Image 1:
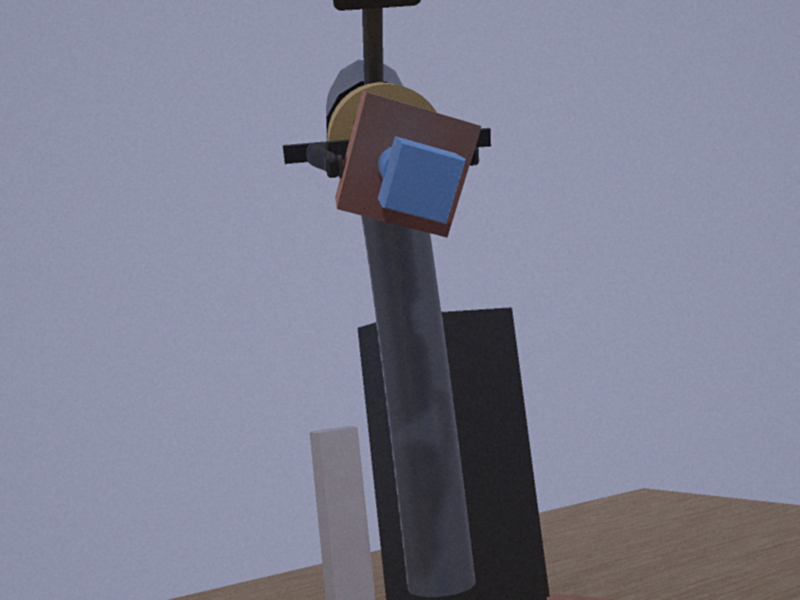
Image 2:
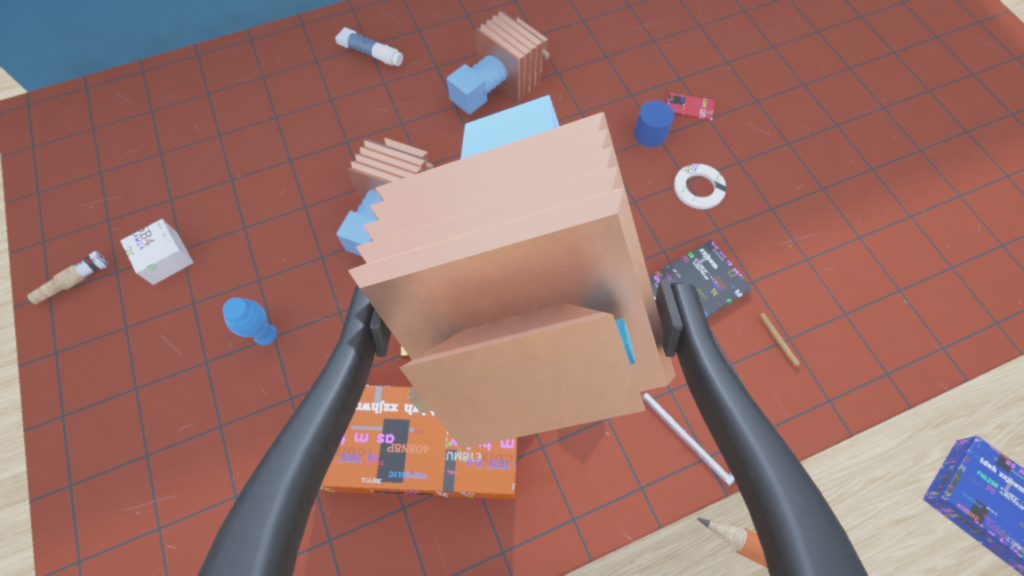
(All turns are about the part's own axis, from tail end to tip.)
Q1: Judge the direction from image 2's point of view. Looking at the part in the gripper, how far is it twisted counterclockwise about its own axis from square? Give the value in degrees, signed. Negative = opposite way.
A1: 20
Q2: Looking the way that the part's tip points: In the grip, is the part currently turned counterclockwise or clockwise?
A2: counterclockwise
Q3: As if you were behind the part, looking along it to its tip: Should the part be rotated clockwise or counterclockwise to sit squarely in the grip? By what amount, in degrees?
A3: clockwise, 20°
